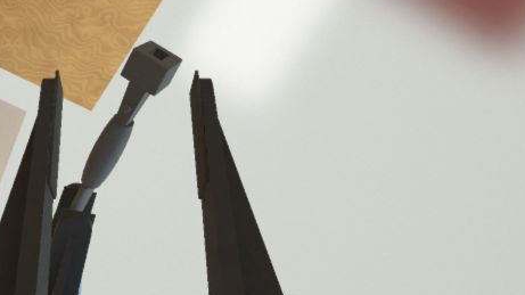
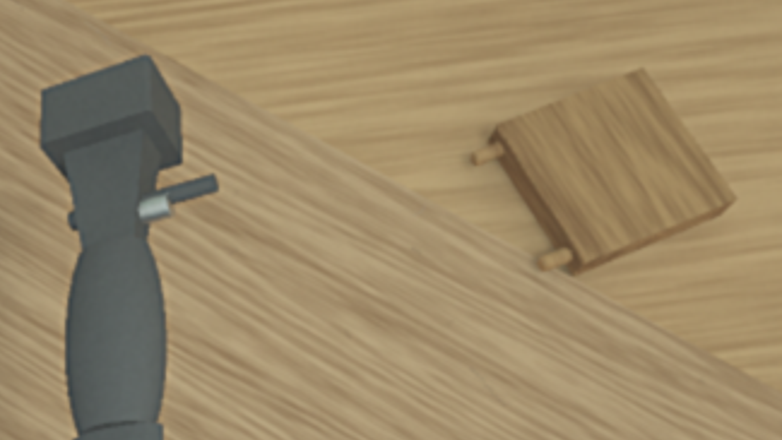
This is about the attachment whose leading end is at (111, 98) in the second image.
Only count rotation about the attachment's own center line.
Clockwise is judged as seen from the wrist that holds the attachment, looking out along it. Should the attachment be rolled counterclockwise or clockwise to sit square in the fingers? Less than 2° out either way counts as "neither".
Clockwise

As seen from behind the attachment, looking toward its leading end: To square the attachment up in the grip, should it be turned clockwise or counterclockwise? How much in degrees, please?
25° clockwise

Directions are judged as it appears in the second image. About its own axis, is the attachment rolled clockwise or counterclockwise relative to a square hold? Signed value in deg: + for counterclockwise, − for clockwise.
25
